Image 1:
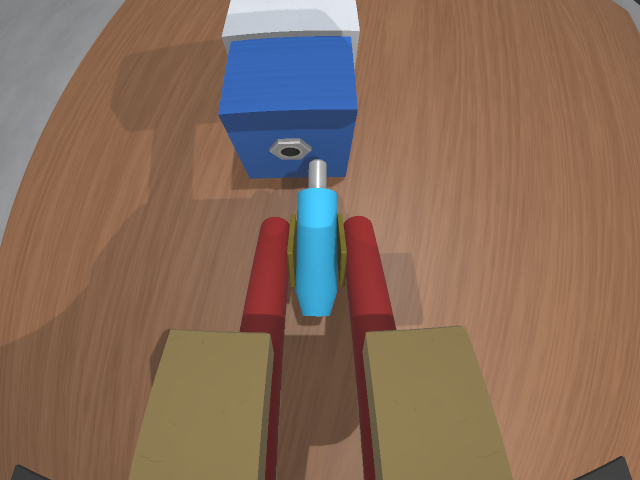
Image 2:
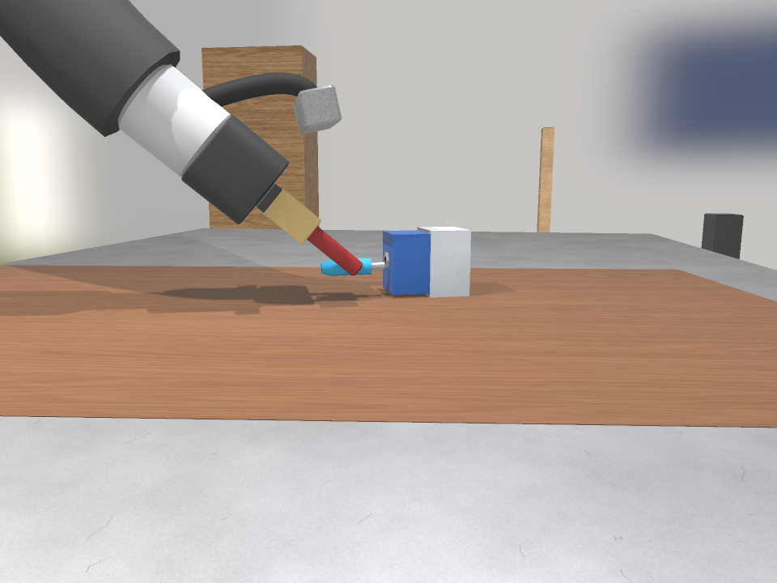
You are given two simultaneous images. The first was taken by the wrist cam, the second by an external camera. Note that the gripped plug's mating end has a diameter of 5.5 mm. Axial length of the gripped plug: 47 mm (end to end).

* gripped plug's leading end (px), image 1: [317, 161]
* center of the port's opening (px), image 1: [290, 152]
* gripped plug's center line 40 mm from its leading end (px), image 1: [316, 291]
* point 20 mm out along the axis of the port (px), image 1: [289, 214]
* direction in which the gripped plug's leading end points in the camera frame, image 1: [0.01, -0.98, 0.19]
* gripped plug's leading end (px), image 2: [385, 265]
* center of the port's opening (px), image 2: [385, 259]
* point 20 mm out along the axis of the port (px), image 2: [359, 260]
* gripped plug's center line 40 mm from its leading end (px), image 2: [331, 268]
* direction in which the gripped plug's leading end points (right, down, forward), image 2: [0.98, -0.05, 0.18]
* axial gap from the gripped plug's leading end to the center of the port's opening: 2.0 mm
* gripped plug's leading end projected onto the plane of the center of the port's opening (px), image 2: [387, 265]
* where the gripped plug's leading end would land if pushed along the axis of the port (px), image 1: [317, 156]
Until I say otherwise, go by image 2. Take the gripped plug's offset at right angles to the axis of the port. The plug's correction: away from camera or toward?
Away from the camera.
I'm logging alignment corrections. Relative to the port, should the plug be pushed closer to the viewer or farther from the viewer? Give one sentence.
It should be pushed farther from the viewer.
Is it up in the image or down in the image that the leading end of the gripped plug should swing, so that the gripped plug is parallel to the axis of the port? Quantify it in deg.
down, 1 degree
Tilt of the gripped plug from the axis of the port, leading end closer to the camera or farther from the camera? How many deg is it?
closer, 1 degree
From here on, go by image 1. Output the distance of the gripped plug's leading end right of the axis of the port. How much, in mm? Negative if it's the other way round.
8.5
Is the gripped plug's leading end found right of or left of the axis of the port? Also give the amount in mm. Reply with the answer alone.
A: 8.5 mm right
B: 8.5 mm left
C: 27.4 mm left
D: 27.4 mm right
A
